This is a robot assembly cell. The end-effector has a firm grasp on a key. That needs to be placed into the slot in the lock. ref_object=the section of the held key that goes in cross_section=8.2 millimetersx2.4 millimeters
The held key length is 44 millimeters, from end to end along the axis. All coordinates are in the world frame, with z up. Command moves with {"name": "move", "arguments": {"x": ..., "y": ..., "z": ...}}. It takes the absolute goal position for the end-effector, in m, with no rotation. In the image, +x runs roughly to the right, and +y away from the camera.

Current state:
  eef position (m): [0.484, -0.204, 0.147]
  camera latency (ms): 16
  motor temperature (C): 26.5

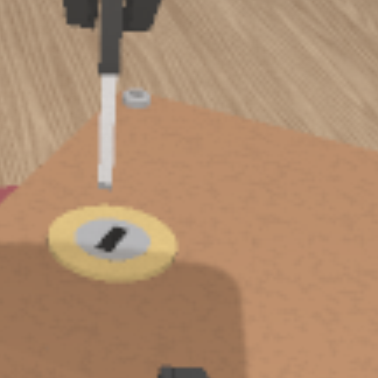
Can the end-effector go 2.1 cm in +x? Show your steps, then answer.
Now at [0.484, -0.204, 0.147]
Move by [0.021, 0.000, 0.000]
x: 0.484 + 0.021 = 0.505
y: -0.204 + 0.000 = -0.204
z: 0.147 + 0.000 = 0.147
Final answer: {"name": "move", "arguments": {"x": 0.505, "y": -0.204, "z": 0.147}}

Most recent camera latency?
16 ms

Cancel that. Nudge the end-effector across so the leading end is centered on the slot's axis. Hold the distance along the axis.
{"name": "move", "arguments": {"x": 0.487, "y": -0.202, "z": 0.147}}
